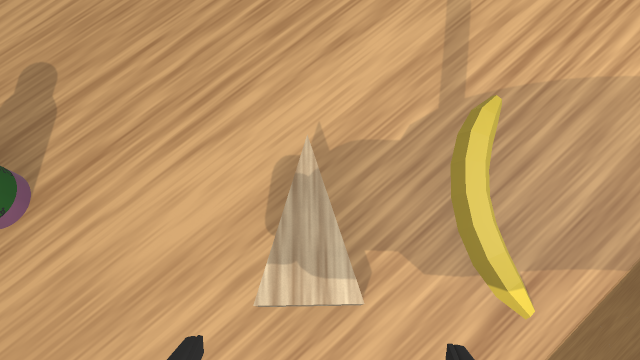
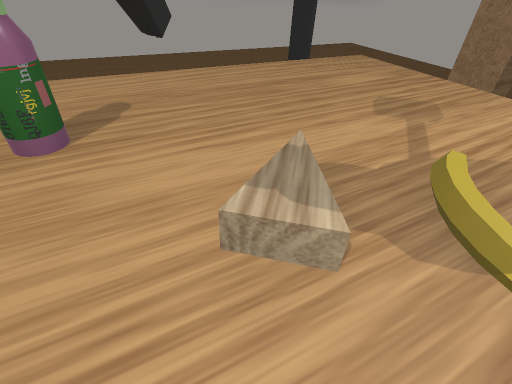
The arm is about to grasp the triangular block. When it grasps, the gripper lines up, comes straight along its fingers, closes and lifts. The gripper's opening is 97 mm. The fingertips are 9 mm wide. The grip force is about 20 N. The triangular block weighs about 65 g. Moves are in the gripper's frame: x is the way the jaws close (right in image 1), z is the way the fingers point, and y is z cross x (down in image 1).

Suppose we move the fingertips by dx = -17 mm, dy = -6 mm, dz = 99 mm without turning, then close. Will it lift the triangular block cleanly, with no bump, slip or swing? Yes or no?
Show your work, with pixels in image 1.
Open fingertips: (221, 229) and (379, 233)
Their height above the table: 35 mm
Way in: clear.
Between the pads: nothing. They close 3 mm short of it.
Answer: No

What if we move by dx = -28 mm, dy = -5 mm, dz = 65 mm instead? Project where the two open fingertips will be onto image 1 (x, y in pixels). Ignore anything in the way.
(185, 255) and (364, 260)

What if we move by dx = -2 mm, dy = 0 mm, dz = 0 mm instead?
(197, 343) and (440, 351)

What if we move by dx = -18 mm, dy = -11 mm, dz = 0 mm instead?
(158, 319) and (403, 327)
